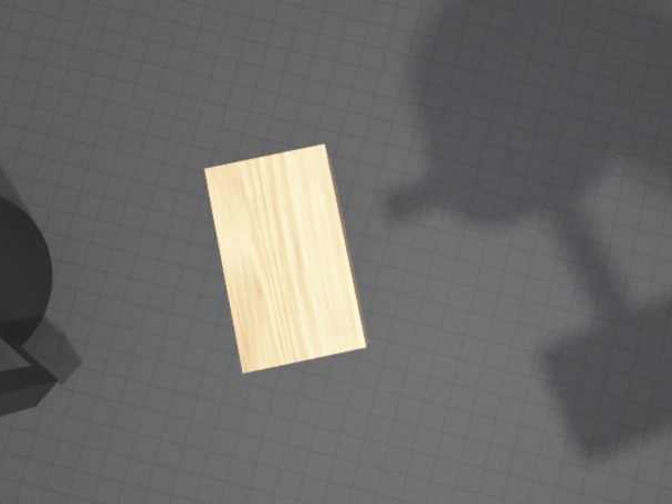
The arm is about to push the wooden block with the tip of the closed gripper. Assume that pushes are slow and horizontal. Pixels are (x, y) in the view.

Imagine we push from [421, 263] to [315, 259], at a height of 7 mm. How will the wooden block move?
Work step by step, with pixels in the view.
In the view, it goes mostly left.
The center of mass is at [290, 259].
The push's line passes through the center of mass.
Pushing left, through the center of mass, slides it with almost no turn.
Answer: It slides along with almost no turn.
